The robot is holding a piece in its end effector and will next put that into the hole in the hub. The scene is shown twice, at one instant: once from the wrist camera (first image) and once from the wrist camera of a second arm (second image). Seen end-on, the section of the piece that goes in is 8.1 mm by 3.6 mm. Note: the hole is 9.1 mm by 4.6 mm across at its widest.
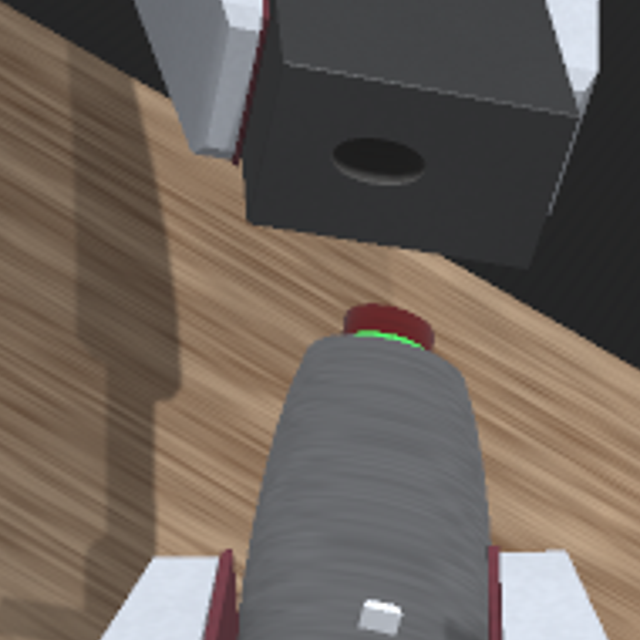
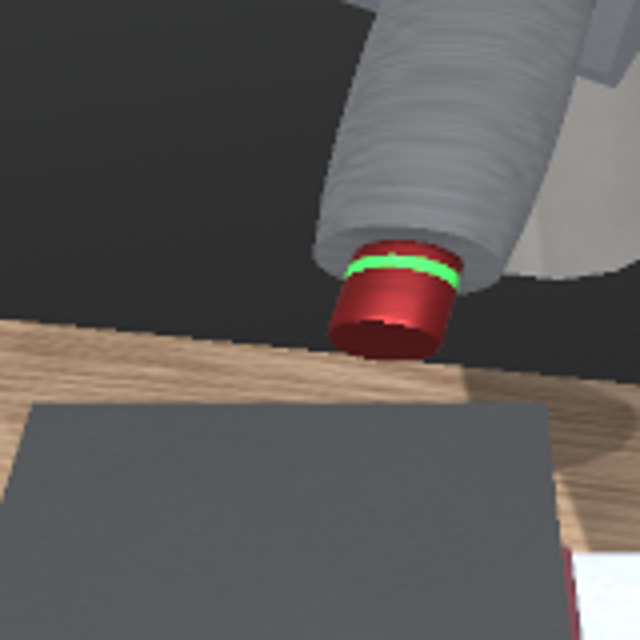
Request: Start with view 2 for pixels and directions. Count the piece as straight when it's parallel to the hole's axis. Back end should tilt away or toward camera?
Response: away

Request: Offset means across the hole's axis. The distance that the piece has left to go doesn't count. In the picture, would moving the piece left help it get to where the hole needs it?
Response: Yes

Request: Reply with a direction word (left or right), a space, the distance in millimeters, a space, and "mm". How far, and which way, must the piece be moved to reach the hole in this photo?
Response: left 2 mm

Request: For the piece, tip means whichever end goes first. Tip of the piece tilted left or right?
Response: Left
